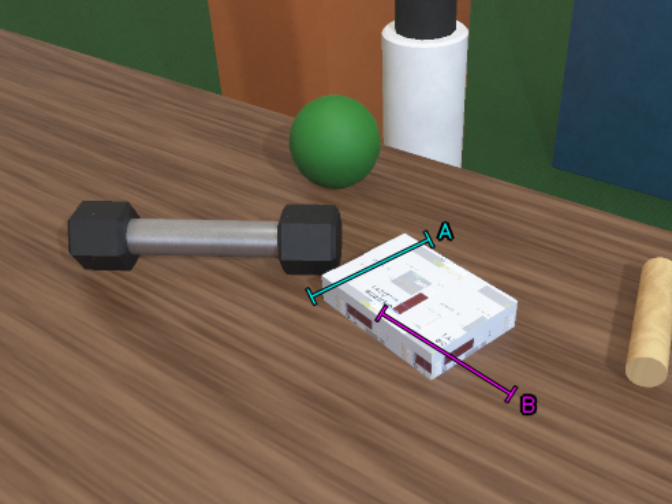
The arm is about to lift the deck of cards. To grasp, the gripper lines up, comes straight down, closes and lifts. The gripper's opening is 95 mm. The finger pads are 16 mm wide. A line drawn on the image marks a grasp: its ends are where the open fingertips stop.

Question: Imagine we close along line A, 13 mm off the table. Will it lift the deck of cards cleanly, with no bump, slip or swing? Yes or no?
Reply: Yes
